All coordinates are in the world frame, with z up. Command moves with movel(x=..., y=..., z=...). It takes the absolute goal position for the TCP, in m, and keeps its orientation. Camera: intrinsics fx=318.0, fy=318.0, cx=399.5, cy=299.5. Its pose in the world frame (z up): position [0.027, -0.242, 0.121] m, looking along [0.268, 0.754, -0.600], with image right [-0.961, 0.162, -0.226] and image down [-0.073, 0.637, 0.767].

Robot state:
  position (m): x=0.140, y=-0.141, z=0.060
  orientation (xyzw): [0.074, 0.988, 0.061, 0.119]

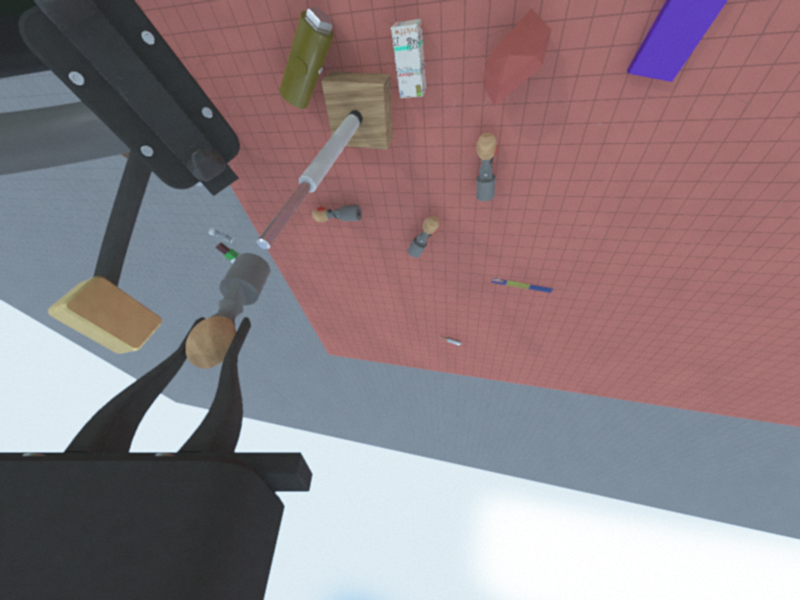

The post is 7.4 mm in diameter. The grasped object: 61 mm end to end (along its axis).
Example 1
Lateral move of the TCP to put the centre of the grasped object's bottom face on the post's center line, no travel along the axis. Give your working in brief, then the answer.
Now at x=0.140, y=-0.141, z=0.060
Move by x=0.001, y=-0.003, z=0.000
x: 0.140 + 0.001 = 0.141
y: -0.141 - 0.003 = -0.144
z: 0.060 + 0.000 = 0.060
Answer: movel(x=0.141, y=-0.144, z=0.060)

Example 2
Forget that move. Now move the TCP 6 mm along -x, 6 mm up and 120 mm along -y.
movel(x=0.134, y=-0.261, z=0.066)

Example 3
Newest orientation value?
[0.074, 0.988, 0.061, 0.119]
